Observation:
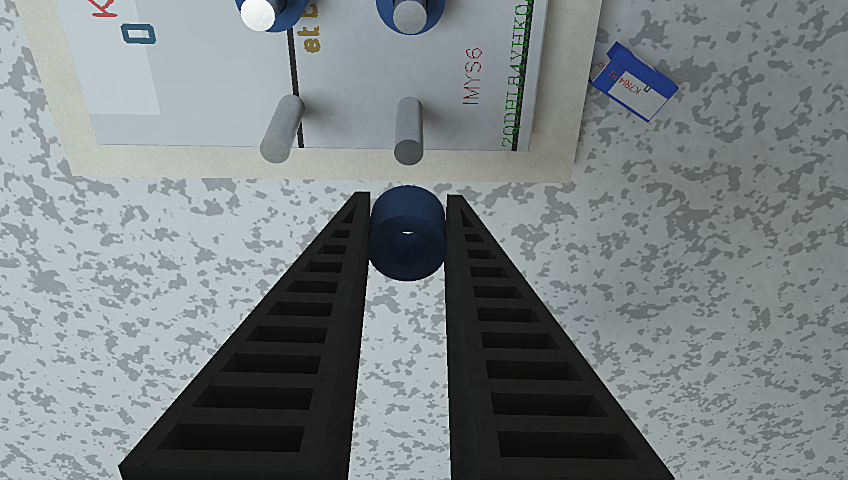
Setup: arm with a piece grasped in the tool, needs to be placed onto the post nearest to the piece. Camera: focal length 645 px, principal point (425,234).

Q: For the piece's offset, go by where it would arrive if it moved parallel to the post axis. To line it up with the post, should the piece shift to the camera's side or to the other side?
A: the camera's side
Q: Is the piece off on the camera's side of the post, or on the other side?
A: the other side
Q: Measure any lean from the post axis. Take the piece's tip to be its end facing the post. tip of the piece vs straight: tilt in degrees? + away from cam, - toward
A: +2°
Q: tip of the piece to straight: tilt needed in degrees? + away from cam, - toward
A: -2°
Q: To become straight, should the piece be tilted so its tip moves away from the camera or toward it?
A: It should be tilted so its tip moves toward the camera.
